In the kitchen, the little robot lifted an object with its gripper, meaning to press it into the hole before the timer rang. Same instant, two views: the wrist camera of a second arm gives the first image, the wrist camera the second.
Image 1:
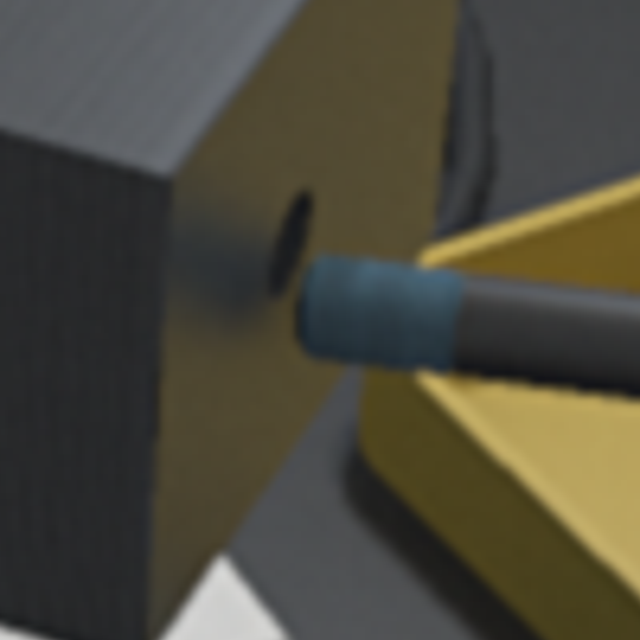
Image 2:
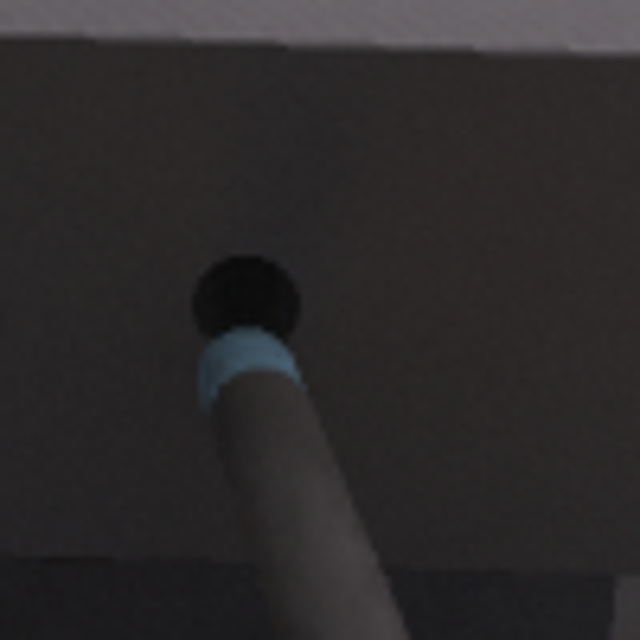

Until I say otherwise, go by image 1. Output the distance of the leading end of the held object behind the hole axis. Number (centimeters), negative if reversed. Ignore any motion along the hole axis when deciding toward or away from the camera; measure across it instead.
+0.31
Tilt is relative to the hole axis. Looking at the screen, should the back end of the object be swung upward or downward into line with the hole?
downward
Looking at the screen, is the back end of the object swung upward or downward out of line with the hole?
upward
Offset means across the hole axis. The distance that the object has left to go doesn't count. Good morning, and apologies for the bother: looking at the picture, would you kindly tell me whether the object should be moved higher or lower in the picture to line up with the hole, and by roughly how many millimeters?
Higher, by 3.9 mm
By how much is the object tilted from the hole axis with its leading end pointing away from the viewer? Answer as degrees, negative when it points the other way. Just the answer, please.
-1
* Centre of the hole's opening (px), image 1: [290, 244]
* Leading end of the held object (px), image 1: [304, 305]
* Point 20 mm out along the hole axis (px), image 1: [548, 317]
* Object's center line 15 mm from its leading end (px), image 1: [502, 331]
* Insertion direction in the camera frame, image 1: [-0.91, -0.32, 0.26]
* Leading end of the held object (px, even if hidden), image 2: [245, 373]
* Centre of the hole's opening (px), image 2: [246, 306]
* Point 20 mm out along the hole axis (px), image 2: [243, 400]
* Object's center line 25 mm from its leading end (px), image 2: [279, 466]
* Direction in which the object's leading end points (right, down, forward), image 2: [-0.10, -0.37, 0.92]
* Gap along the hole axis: 0.14 cm
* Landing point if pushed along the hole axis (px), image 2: [245, 367]
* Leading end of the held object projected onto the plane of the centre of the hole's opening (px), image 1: [286, 300]
